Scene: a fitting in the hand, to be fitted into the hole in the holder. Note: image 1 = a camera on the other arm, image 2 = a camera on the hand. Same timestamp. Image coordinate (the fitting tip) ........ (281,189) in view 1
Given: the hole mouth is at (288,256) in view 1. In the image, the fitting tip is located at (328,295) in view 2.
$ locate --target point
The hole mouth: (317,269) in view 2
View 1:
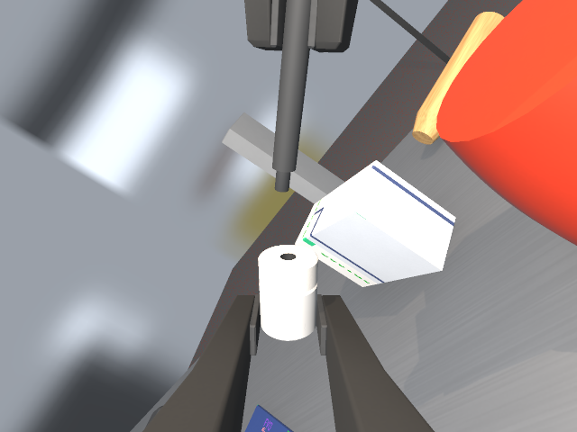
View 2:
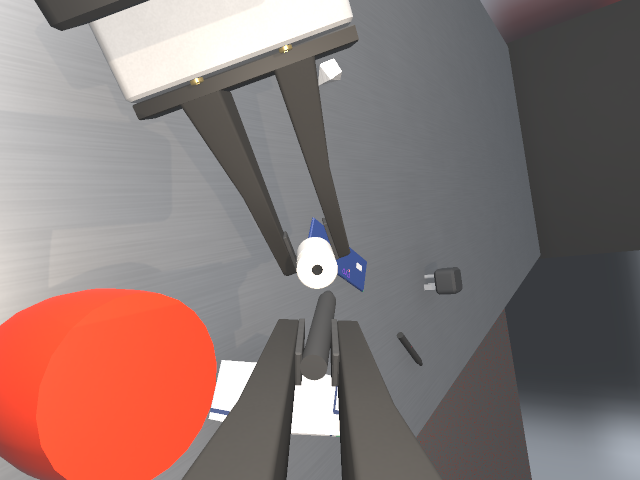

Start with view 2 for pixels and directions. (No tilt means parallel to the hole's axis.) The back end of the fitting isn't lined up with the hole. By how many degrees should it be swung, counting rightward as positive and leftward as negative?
+7°
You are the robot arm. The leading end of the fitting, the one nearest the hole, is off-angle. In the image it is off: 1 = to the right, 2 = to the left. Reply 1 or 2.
1
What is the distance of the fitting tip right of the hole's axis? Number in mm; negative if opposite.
+2.5
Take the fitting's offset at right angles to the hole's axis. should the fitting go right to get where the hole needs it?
no
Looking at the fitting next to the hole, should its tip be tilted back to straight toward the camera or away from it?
Its tip should be tilted back toward the camera.
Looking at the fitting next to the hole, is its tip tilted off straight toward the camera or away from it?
Its tip is tilted off away from the camera.
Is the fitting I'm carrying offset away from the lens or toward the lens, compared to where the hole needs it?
It's offset away from the lens.
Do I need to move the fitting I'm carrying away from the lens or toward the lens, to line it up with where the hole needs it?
I need to move it toward the lens.
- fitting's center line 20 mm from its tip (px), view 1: (289,119)
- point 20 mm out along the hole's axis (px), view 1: (287,190)
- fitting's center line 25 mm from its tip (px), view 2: (323,319)
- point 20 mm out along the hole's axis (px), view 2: (320,287)
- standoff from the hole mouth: 19.1 mm
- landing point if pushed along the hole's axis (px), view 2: (324,278)
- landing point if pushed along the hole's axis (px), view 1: (282,249)
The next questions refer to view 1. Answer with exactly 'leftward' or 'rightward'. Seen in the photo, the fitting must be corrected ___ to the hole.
rightward
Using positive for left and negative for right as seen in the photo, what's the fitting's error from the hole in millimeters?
+1.7 mm
